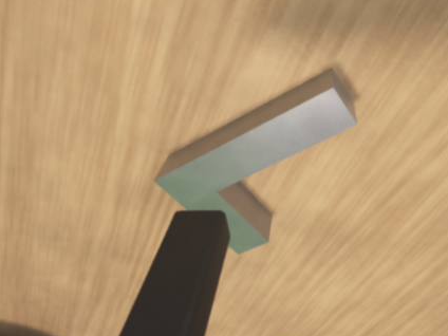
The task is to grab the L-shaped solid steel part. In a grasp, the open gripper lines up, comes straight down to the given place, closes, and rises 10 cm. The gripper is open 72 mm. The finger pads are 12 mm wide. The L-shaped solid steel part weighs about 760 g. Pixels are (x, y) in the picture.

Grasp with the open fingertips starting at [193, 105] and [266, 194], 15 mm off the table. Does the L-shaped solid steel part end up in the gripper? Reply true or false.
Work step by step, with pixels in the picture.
Way in: clear.
The fingers overlap it by 7 mm from their tips.
Width at the pads: 25 mm
Once gripped, the pads press on it head-on.
Weight: about 760 g
Center of mass: [246, 165], 13 mm horizontally from the middle of where it's gripped
The pads can hold that.
Answer: true
